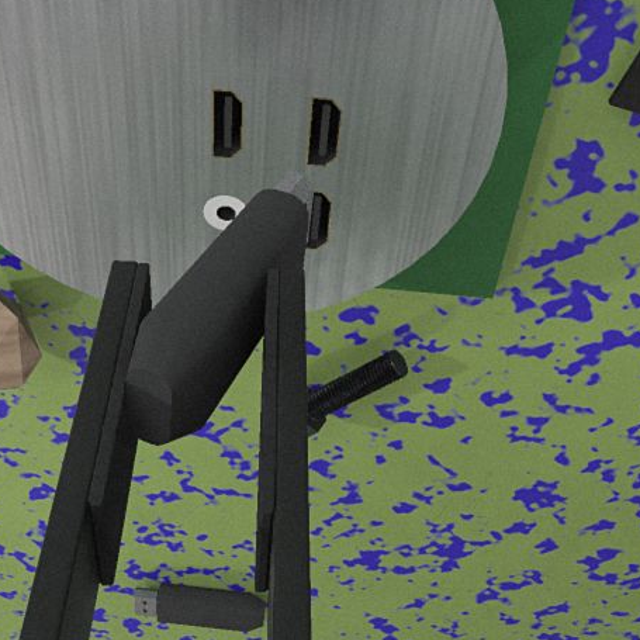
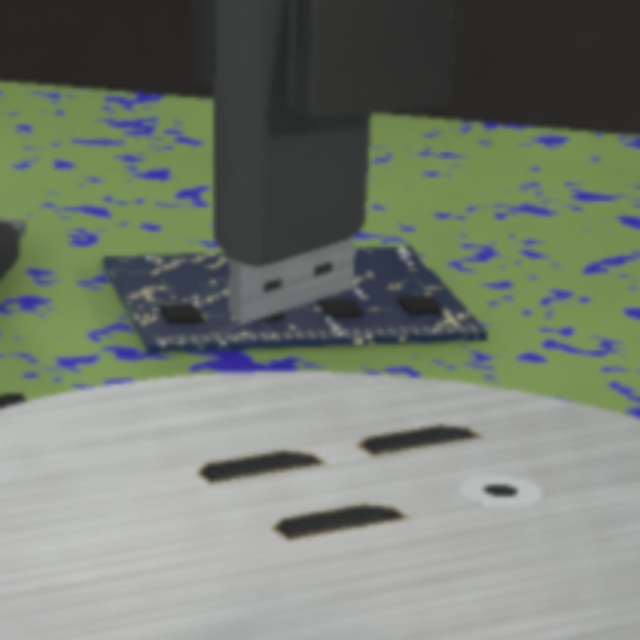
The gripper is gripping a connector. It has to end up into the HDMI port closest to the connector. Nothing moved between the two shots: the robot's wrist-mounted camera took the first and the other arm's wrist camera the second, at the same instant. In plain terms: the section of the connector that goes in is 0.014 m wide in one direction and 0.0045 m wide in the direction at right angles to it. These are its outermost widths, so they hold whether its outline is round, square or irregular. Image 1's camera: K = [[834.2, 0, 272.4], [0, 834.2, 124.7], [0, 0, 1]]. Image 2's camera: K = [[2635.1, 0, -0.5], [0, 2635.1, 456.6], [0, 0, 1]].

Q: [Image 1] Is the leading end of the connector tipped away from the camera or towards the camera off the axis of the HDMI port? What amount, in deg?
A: 11 degrees away
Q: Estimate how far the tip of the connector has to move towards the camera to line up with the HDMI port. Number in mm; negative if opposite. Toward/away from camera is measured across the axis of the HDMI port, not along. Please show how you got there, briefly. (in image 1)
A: Image 1: leading end at (298, 211), HDMI port at (324, 133)
Image 2: leading end at (287, 296), HDMI port at (257, 465)
Let g be the gap along the axis, d the offset away from image 1's camera, and s the offset to the right in image 1
s ≈ -3.5 mm
In image 1 it looks 12.8 mm out along the axis: 0.57 g + 0.82 d + 0.02 s = 12.8
In image 2 it looks 18.8 mm out along the axis: 0.93 g + 0.19 d + 0.31 s = 18.8
Solving: g = 21.2 mm, d = 1.0 mm
So: 1.0
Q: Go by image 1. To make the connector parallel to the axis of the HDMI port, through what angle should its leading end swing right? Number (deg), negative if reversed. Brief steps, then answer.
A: Leading end at (298, 211)
30 mm back along its center line: (220, 312)
If it were straight, that would be at (285, 357)
The difference has a component of 67.2 px left
At about 7.58 px/mm, that's 67.2 / 7.58 = 8.9 mm
Its back end leans asin(8.9 / 30) = 17° that way, so its leading end points right
So: -17
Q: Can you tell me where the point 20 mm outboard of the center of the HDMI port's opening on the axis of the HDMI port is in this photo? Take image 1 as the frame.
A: (320, 203)
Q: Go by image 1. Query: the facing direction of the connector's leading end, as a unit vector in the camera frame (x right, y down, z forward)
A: [0.37, -0.35, 0.86]
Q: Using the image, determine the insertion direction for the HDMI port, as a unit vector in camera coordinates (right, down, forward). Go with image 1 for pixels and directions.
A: [0.08, -0.56, 0.82]
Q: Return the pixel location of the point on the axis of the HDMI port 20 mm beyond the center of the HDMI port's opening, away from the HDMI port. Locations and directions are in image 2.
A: (263, 298)
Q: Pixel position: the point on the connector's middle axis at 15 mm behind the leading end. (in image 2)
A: (290, 186)
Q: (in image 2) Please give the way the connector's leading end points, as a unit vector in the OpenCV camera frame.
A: [0.05, 0.75, 0.66]
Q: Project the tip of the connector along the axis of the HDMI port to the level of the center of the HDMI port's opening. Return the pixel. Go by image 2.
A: (279, 474)
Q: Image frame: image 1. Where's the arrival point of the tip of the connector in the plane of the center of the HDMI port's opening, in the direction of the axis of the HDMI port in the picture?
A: (305, 136)
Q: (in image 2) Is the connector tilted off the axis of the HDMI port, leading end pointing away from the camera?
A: yes
